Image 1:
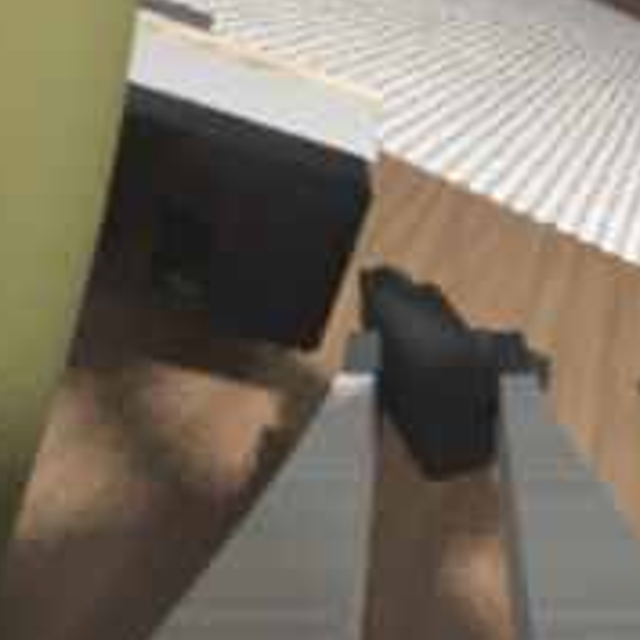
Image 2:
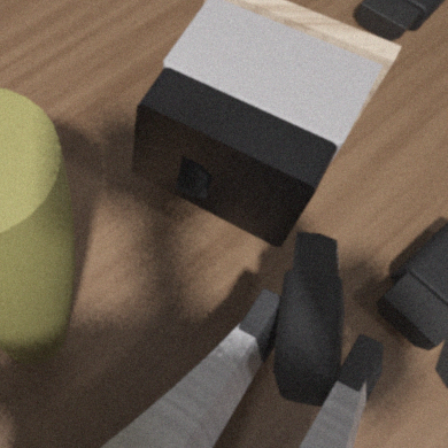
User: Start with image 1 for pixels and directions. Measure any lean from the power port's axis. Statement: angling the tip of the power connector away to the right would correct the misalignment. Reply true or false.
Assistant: true

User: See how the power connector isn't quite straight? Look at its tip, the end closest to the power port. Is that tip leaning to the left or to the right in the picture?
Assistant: Left

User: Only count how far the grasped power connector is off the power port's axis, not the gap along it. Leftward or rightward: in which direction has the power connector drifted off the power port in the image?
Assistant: Rightward

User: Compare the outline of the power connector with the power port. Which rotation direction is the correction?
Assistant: Clockwise

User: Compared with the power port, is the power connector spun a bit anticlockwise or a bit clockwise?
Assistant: anticlockwise

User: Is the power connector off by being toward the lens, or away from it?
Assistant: Away from the lens, 3.9 mm.

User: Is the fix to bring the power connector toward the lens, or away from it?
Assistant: Toward the lens, 3.9 mm.

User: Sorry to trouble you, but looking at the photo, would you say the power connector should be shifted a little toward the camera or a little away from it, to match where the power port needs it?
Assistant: toward
